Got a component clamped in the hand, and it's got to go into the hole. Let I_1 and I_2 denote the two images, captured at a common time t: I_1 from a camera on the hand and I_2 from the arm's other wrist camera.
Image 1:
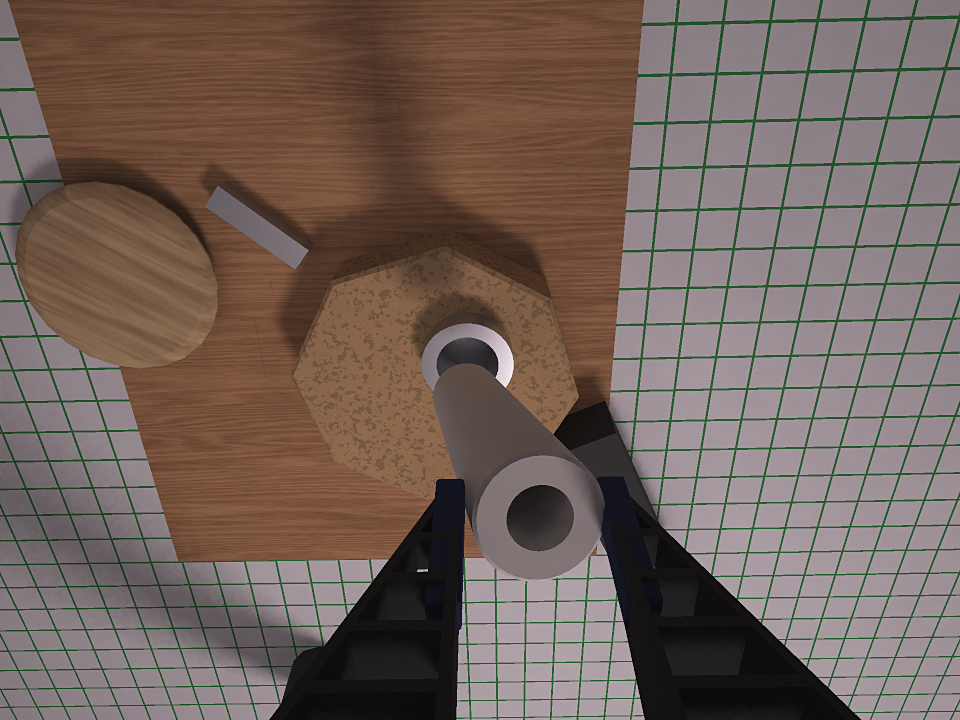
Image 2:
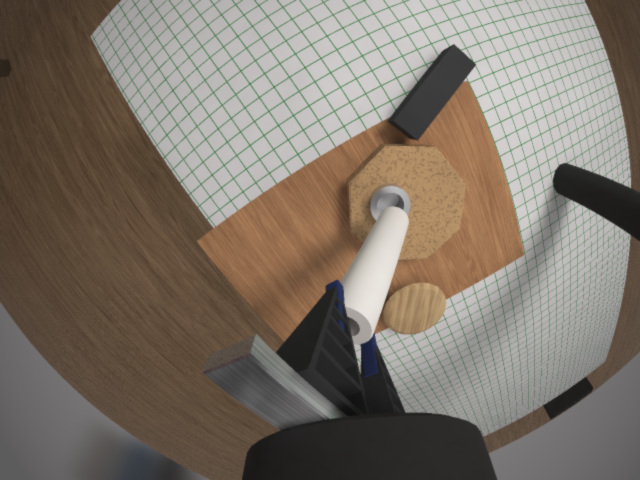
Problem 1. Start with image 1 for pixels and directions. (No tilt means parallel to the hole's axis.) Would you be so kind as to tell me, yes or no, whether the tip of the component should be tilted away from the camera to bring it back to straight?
No
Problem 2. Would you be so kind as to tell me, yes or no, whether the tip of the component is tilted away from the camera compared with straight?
Yes
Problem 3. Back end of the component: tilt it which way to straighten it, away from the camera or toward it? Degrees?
Away from the camera, 20°
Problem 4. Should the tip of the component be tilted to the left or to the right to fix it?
The tip should be tilted to the right.
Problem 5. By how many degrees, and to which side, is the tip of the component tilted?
7° to the left
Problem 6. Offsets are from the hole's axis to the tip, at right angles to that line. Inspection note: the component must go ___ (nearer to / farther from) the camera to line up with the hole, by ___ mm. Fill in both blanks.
Farther from, 5.4 mm
